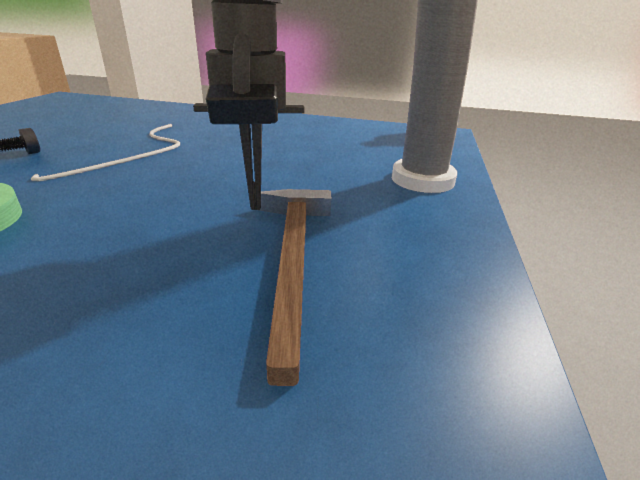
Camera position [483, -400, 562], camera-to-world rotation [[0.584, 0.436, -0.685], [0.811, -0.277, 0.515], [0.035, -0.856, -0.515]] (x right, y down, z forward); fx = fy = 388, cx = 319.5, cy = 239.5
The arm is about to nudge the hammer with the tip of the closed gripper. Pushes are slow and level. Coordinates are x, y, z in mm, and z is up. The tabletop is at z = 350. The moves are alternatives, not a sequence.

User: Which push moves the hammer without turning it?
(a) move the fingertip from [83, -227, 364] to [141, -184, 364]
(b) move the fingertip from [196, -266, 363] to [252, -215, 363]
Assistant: (a)
